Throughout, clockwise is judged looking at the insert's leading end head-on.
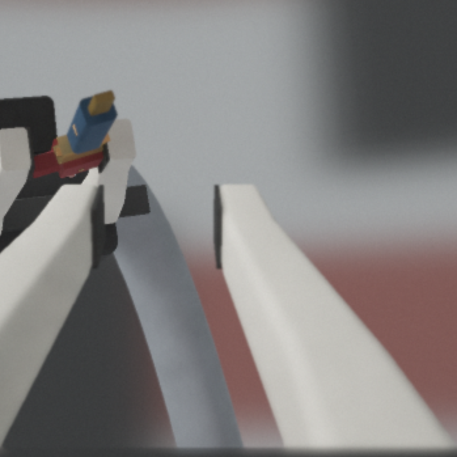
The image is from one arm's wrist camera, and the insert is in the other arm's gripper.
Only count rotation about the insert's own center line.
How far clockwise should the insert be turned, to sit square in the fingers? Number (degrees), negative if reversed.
+11
